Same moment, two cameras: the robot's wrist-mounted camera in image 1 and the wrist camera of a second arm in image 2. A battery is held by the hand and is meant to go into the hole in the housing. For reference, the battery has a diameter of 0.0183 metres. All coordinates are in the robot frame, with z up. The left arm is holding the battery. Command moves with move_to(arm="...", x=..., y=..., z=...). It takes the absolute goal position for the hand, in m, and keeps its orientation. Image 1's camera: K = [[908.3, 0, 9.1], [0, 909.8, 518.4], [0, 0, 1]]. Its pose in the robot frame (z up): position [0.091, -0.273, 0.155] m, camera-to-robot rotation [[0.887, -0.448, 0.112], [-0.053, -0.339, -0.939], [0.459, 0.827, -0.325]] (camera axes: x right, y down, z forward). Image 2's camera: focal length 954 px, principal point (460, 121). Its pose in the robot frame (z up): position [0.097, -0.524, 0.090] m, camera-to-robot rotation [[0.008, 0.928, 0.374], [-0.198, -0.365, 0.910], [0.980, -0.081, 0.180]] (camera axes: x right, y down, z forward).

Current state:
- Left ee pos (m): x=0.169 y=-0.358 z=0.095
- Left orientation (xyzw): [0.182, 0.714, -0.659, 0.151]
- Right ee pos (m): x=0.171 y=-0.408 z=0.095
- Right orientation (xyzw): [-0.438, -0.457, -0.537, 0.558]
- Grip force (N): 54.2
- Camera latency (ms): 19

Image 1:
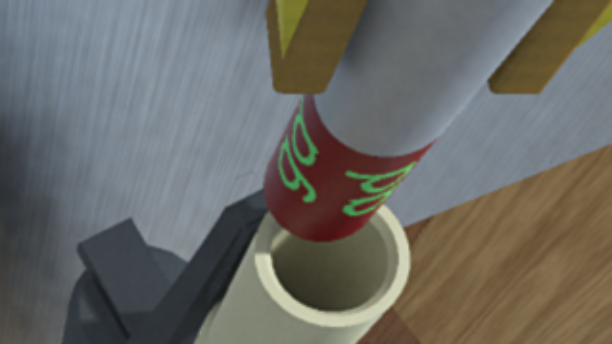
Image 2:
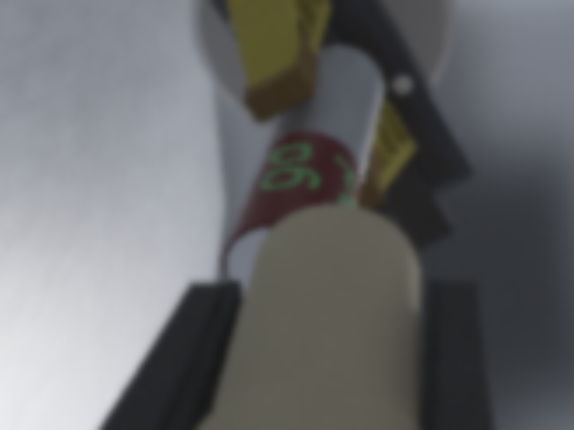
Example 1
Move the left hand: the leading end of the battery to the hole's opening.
move_to(arm="left", x=0.167, y=-0.364, z=0.103)
